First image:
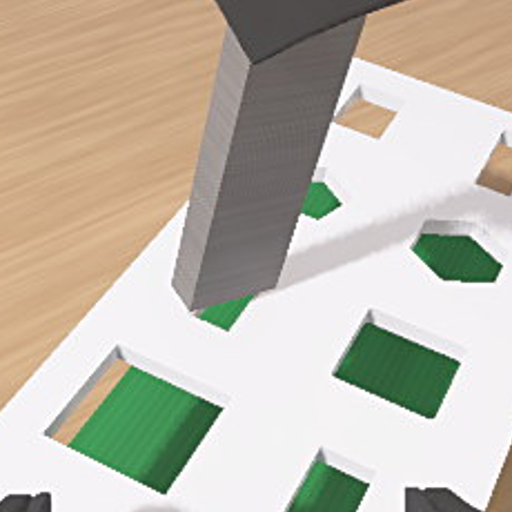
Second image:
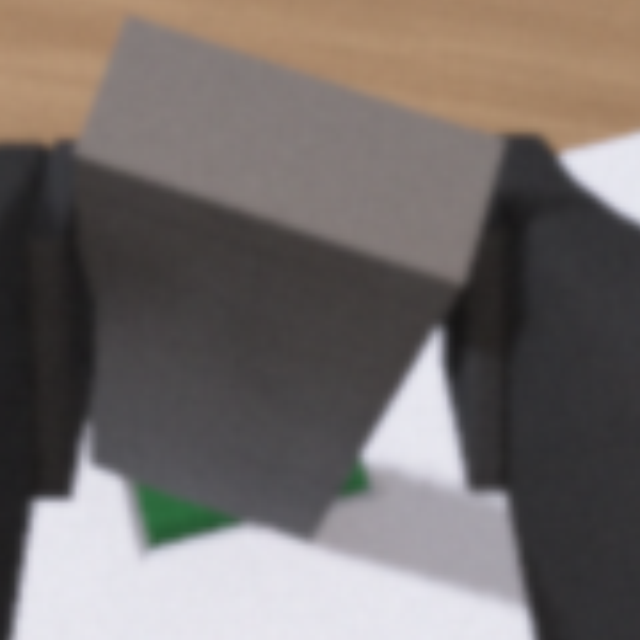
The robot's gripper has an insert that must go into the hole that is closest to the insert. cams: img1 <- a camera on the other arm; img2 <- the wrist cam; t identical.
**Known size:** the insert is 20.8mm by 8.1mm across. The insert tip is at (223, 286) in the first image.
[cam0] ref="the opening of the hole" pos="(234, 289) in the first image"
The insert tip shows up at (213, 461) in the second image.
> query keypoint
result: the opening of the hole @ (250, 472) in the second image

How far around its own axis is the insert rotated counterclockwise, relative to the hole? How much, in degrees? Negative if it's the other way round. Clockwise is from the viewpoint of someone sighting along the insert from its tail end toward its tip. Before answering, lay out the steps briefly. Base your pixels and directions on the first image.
Across its tip, its midline runs from (179, 298) to (265, 275)
Matched to the hole, that would run from (200, 315) to (246, 259)
So it's rolled about 33° clockwise
Answer: -33

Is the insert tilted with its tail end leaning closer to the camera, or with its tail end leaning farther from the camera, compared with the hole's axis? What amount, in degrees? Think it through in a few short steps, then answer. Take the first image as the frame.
If it were straight, the insert would be seen about 45° from end-on
It's seen about 47° from end-on
Its tail end leans 47 - 45 = 2° farther from the camera, so its tip points closer to the camera
Answer: 2° farther

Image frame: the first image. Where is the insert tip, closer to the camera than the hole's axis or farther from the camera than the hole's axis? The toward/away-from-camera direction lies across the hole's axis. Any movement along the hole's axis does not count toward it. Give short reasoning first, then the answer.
The first image: tip at (223, 286), hole at (234, 289)
The second image: tip at (213, 461), hole at (250, 472)
Let g be the gap along the axis, d the offset away from the first image's camera, and s the offset to the right in the first image
s ≈ -2.2 mm
In the first image it looks 0.3 mm out along the axis: 0.71 g + 0.71 d + 0.01 s = 0.3
In the second image it looks -3.2 mm across the axis (right is positive): 0.85 d + 0.52 s = -3.2
Solving: g = 2.9 mm, d = -2.4 mm
Answer: closer

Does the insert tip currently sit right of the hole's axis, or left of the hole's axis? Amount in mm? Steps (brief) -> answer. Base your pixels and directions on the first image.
Tip at (223, 286), hole at (234, 289)
Gap along the axis ≈ 2.8 mm
Pushed straight in, it lands at (222, 296)
Its miss has a component of 10.8 px left
Scale that way ≈ 4.78 px/mm
Offset = 10.8 / 4.78 = 2.3 mm
Answer: 2.3 mm left

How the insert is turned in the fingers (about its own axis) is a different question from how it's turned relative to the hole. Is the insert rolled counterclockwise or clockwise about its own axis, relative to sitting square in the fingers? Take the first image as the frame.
clockwise

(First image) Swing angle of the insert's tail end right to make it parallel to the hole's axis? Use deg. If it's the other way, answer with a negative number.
-6

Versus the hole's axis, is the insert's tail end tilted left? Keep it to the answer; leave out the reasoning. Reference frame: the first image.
no

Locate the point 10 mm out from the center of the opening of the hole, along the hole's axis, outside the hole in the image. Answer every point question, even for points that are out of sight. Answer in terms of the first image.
(239, 254)

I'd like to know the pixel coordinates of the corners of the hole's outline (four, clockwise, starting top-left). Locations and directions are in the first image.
(239, 253), (273, 267), (228, 328), (193, 312)

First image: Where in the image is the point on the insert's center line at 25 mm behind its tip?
(250, 192)

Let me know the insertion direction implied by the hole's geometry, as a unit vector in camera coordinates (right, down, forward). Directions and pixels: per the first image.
[-0.09, 0.64, 0.76]

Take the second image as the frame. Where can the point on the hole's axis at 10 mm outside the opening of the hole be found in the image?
(247, 444)

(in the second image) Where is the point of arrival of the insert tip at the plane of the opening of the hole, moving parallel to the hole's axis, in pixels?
(214, 468)
